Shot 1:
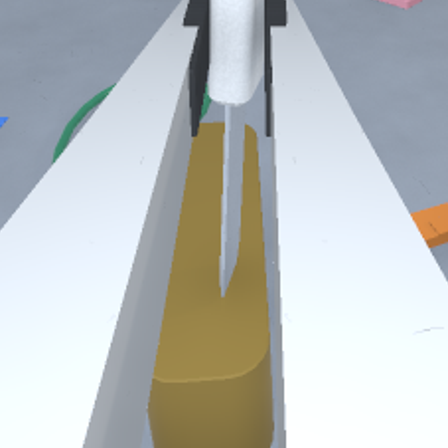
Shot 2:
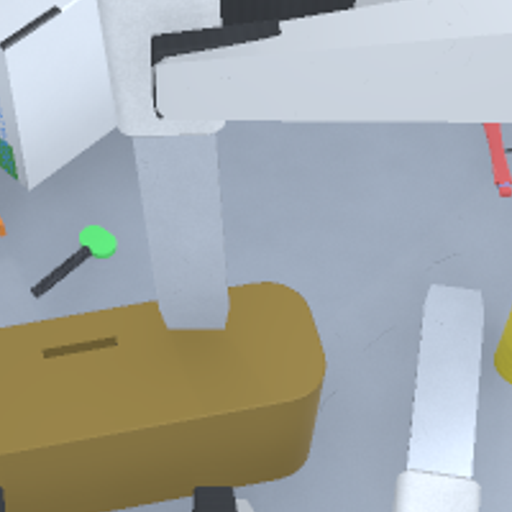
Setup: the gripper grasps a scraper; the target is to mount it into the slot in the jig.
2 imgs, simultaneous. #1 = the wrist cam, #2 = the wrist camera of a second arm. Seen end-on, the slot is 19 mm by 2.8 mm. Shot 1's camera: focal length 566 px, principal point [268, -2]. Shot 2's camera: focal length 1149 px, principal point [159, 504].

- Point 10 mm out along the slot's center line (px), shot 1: [230, 187]
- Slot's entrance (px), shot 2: [80, 347]
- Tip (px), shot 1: [229, 278]
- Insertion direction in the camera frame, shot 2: [0.02, 0.45, 0.89]
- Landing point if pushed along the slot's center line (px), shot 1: [229, 280]
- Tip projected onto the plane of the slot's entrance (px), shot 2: [196, 329]
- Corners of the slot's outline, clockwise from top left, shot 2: [42, 349], [115, 336], [117, 345], [44, 358]
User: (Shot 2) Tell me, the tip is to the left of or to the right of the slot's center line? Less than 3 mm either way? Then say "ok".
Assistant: Right
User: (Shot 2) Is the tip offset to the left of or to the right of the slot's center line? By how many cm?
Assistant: 3.0 cm right
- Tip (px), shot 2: [196, 327]
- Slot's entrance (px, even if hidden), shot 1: [232, 210]
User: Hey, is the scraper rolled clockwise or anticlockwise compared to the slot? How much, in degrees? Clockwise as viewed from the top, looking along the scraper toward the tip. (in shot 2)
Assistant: 16° clockwise
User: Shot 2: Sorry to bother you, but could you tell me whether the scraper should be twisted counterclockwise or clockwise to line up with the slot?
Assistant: Counterclockwise
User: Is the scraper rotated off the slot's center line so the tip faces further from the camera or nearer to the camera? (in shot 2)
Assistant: Nearer
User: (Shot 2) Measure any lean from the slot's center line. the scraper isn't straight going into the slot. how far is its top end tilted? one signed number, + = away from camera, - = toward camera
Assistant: +5°
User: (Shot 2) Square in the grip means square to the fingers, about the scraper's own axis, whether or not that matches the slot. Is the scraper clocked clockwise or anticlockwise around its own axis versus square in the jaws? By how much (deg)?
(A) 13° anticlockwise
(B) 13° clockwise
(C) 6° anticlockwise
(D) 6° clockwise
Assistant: B
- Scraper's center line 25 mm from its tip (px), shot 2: [188, 259]
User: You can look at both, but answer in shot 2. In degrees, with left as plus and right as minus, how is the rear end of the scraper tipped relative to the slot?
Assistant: +4°
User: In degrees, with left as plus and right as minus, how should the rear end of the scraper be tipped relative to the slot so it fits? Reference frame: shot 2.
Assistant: -4°
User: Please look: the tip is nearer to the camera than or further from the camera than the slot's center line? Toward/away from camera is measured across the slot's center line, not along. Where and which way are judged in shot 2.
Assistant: Further
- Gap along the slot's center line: 0.1 cm
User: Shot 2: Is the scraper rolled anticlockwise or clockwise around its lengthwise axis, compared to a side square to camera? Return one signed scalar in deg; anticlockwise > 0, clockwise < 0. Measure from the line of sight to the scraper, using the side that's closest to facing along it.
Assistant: -9
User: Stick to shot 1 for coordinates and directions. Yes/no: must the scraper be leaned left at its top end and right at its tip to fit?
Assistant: yes
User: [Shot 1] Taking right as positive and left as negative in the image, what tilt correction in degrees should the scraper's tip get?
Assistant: 5°
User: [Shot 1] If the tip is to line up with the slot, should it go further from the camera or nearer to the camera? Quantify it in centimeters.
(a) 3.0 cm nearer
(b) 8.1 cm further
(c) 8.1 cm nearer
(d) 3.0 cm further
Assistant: d
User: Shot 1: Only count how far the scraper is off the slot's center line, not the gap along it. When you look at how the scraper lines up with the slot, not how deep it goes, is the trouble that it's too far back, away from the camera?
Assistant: No
